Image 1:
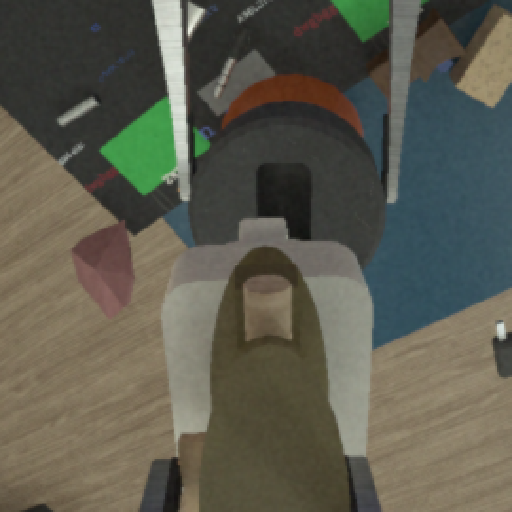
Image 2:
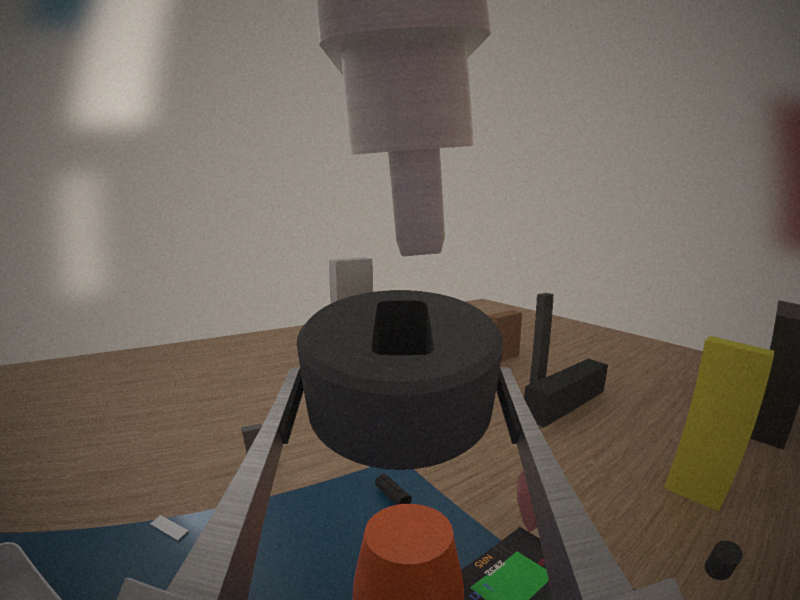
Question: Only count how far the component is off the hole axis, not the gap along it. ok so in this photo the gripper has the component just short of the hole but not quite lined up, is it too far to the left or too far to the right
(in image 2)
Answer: too far to the right
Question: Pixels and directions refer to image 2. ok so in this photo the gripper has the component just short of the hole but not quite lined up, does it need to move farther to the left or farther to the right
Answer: farther to the left
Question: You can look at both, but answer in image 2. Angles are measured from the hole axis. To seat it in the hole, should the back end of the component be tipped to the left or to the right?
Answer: right
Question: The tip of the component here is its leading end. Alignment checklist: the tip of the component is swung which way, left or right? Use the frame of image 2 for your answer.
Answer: right
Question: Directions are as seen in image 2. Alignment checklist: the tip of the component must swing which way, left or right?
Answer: left
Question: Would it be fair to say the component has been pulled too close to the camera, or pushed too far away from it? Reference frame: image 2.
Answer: pushed
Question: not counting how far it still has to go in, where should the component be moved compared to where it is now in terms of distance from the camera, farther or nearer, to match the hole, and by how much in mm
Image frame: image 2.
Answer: nearer, 5.0 mm
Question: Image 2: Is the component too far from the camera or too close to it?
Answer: Too far from the camera, by 5.0 mm.
